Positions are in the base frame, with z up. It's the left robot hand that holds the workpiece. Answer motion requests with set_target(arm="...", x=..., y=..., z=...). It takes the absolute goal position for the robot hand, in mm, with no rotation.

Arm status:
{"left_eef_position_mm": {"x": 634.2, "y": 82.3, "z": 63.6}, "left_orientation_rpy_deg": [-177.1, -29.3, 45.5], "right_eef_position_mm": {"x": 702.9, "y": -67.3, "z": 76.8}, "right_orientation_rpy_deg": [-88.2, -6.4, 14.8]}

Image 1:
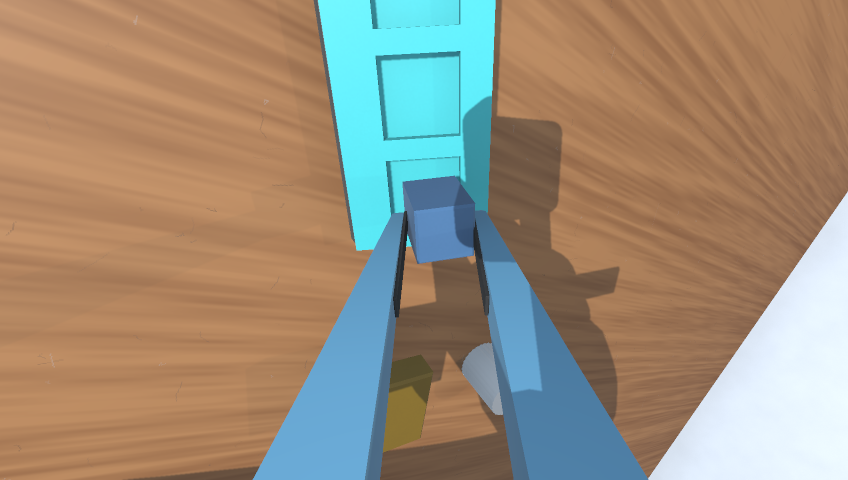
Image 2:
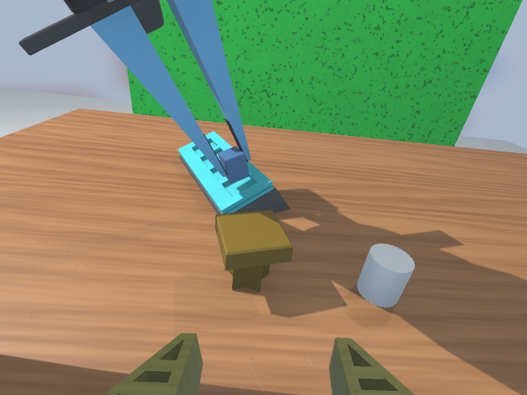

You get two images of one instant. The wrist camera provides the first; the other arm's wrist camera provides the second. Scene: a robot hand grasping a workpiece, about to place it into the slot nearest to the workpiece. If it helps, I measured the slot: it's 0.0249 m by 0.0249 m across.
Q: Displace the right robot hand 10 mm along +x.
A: set_target(arm="right", x=712.9, y=-67.3, z=76.8)
